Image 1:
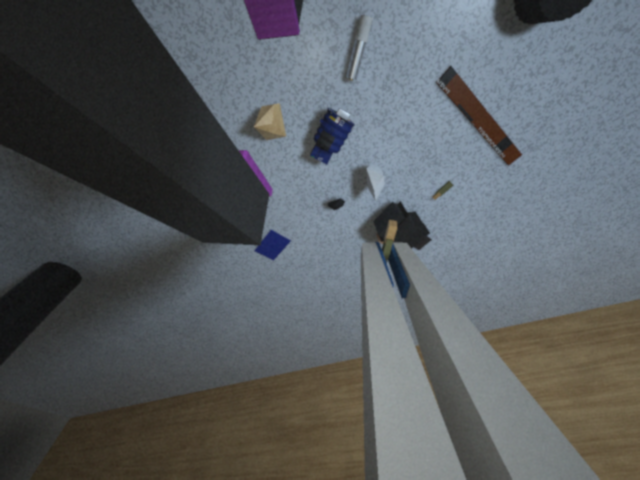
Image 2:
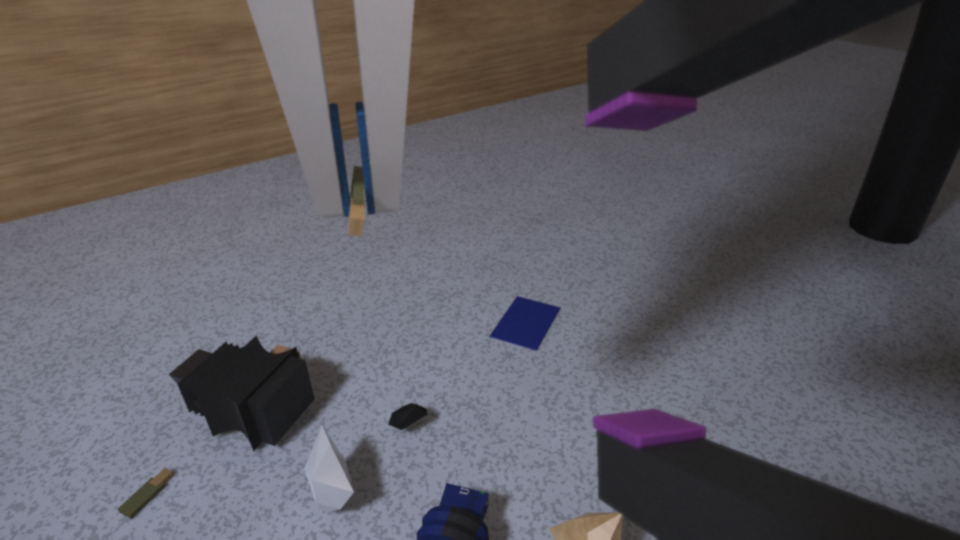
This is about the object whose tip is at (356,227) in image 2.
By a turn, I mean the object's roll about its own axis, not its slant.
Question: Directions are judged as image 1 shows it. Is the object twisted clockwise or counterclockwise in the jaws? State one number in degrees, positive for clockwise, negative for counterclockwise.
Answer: +12
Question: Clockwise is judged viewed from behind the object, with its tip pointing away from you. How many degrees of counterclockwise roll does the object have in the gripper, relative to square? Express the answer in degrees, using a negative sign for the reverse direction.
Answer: +12
